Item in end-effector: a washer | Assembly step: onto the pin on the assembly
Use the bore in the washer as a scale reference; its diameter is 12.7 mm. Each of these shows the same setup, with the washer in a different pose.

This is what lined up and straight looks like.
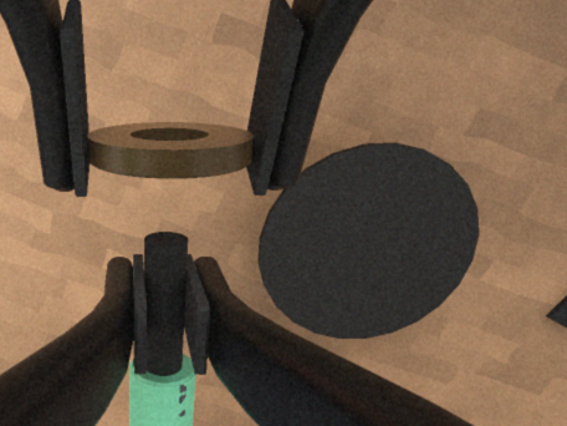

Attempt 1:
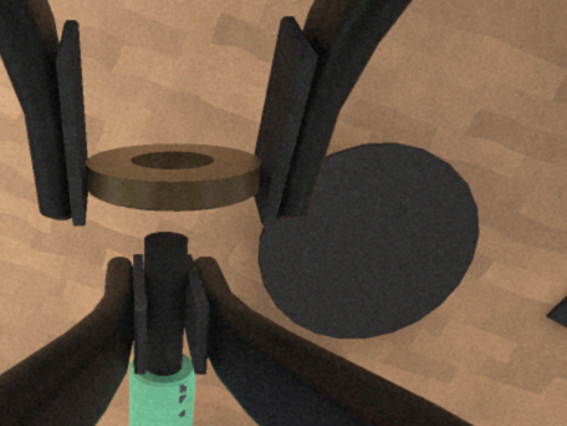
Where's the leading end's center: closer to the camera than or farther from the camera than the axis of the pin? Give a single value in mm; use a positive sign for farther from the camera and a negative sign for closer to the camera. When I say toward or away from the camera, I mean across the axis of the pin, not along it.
-6
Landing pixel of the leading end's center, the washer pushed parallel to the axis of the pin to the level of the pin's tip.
(169, 251)

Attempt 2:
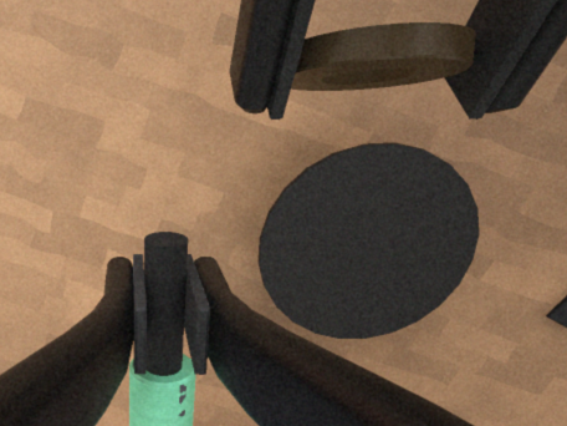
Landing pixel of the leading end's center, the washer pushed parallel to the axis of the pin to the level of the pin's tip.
(338, 240)

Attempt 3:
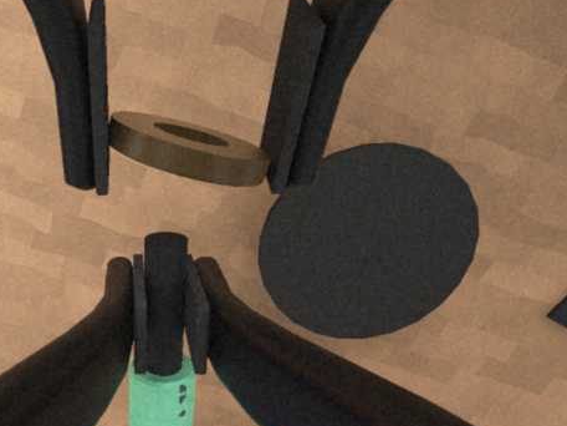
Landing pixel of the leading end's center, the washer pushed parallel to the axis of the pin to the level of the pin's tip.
(180, 238)

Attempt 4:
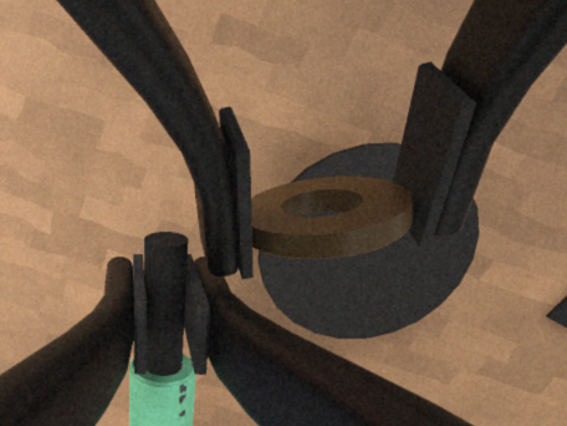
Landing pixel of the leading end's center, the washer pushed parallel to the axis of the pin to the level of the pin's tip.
(319, 240)

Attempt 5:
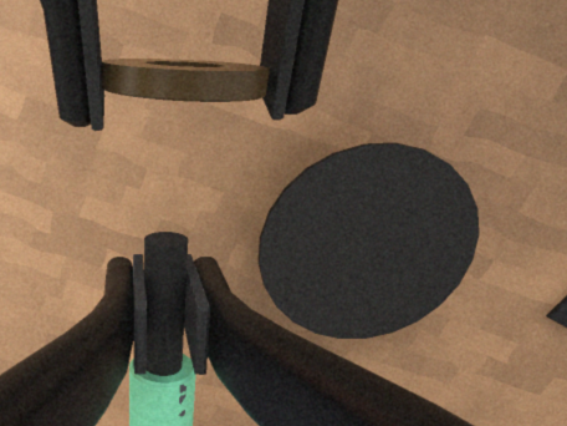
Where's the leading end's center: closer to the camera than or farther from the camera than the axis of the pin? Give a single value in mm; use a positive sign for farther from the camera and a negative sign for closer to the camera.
+4
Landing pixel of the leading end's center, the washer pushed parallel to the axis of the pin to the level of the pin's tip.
(176, 231)

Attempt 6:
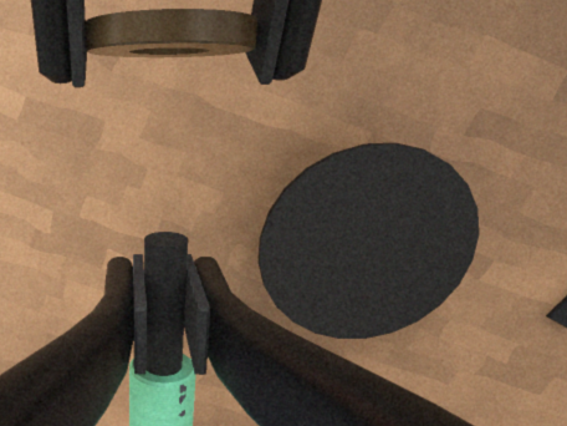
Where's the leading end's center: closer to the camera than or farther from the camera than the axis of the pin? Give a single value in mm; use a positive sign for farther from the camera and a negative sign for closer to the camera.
+3
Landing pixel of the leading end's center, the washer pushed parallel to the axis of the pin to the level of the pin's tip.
(164, 232)

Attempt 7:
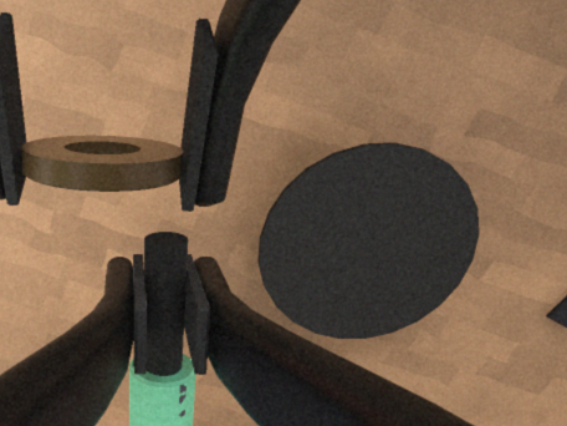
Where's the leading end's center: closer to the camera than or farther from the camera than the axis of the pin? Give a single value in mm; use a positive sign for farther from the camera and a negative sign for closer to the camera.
0
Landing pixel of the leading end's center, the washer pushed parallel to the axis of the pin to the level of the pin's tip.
(103, 238)
